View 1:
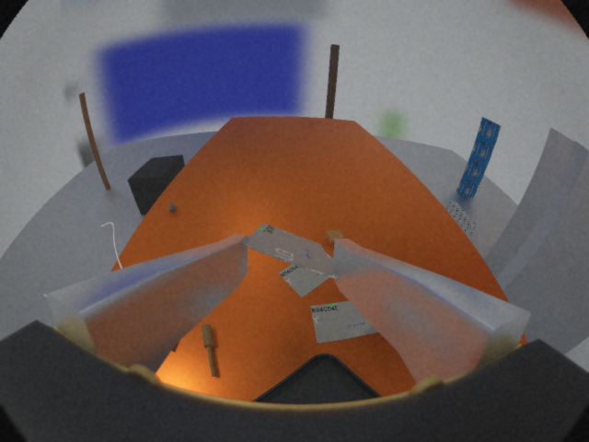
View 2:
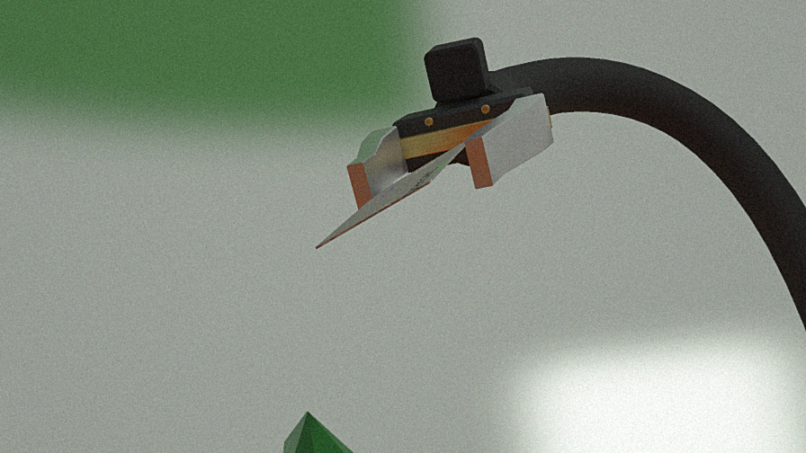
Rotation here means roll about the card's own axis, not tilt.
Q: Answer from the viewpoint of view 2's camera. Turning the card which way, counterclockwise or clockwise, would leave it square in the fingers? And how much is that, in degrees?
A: clockwise, 18°
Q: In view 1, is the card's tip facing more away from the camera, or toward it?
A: away
